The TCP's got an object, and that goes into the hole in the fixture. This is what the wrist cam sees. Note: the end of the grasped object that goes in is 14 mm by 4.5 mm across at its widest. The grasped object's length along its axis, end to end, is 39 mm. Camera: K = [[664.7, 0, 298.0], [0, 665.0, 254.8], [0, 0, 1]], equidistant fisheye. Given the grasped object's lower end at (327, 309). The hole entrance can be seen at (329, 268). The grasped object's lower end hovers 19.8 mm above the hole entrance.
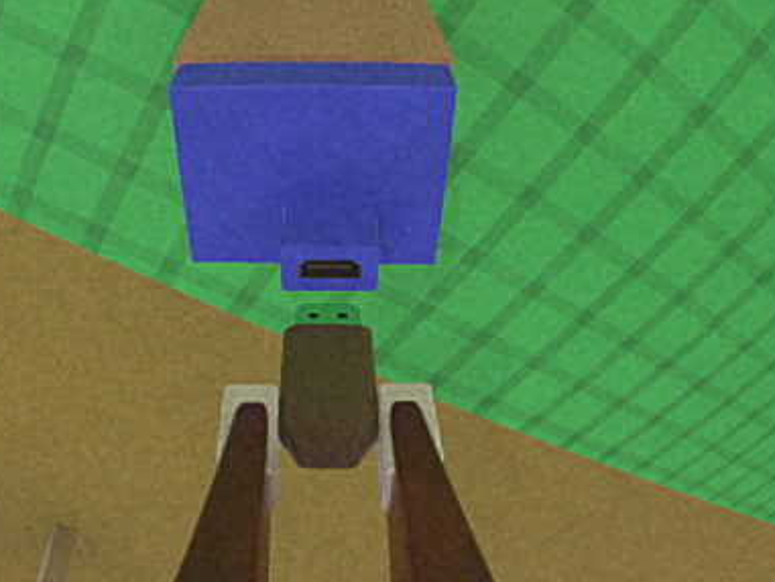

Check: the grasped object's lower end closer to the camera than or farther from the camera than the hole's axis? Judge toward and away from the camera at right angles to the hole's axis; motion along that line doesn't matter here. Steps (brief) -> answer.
Leading end at (327, 309), hole at (329, 268)
Gap along the axis ≈ 19.8 mm
Pushed straight in, it lands at (327, 252)
Its miss has a component of 16.2 px closer to the camera
Scale that way ≈ 3.19 px/mm
Offset = 16.2 / 3.19 = 5.1 mm
Answer: Closer

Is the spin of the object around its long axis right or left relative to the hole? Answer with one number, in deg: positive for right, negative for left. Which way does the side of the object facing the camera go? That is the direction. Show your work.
Across its leading end, its midline runs from (295, 309) to (359, 309)
Matched to the hole, that would run from (295, 309) to (359, 309)
So it's rolled about 0°
Answer: 0
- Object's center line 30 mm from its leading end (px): (328, 420)
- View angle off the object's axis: 44°
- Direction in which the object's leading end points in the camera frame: [0.03, -0.63, 0.78]
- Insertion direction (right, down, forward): [0.03, -0.63, 0.78]
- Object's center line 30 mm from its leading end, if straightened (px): (327, 420)
